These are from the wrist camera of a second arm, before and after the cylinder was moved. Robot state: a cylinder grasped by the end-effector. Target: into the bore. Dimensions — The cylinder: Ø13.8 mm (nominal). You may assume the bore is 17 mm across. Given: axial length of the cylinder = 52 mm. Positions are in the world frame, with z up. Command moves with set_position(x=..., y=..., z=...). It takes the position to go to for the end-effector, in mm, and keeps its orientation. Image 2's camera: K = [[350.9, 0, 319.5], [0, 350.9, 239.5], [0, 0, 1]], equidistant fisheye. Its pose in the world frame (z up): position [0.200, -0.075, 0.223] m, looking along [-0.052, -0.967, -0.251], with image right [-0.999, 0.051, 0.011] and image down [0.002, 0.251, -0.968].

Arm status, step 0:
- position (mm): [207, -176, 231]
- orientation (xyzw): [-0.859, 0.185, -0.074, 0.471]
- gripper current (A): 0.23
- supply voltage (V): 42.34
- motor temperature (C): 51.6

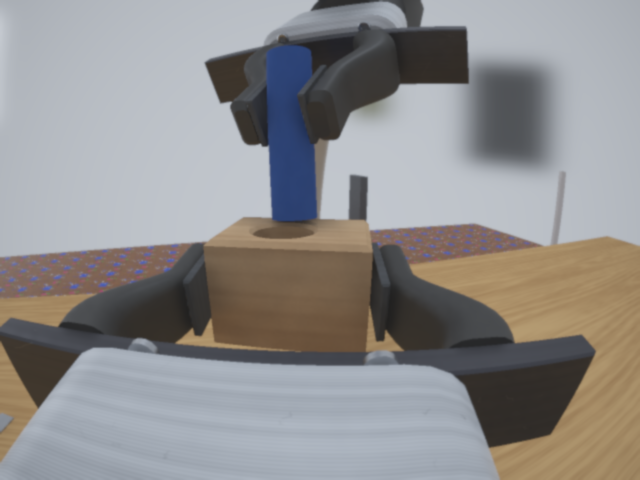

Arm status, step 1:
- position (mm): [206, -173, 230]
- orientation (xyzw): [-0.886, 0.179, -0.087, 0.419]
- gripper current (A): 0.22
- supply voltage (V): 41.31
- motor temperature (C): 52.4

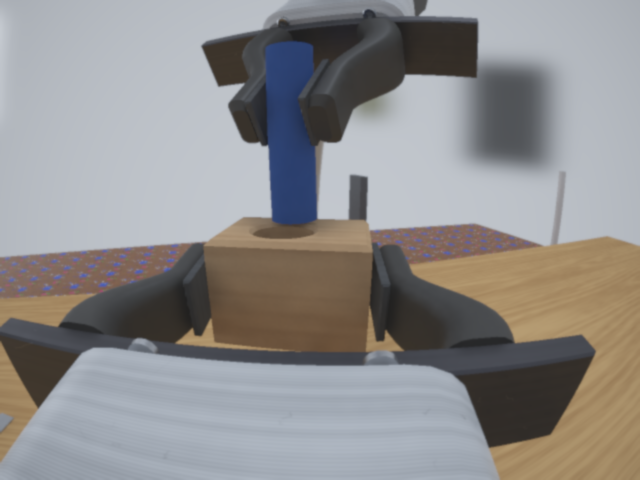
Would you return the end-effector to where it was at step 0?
set_position(x=207, y=-176, z=231)
